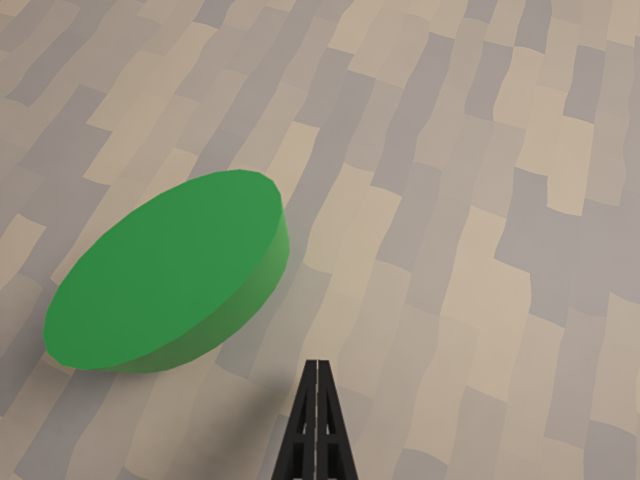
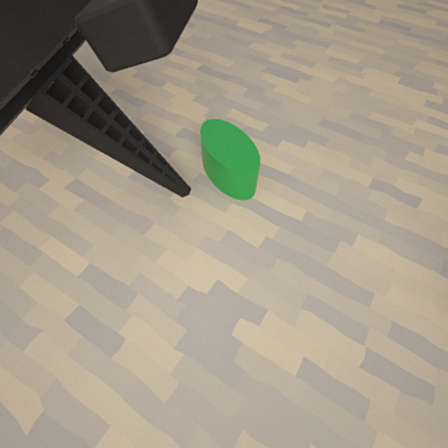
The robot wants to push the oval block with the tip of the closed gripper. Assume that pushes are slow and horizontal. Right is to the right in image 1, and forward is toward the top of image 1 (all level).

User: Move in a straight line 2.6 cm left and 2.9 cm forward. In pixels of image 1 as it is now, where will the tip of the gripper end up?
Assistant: (236, 275)

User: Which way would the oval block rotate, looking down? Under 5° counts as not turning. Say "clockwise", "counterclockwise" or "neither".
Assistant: counterclockwise
